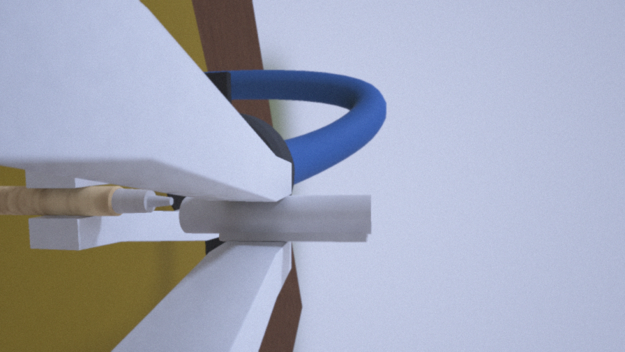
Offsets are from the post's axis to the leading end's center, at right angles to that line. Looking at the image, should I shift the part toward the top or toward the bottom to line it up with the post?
Shift it toward the top of the image.
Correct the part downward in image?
No
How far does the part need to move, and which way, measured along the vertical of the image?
4 mm toward the top
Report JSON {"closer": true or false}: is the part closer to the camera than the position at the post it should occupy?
{"closer": true}
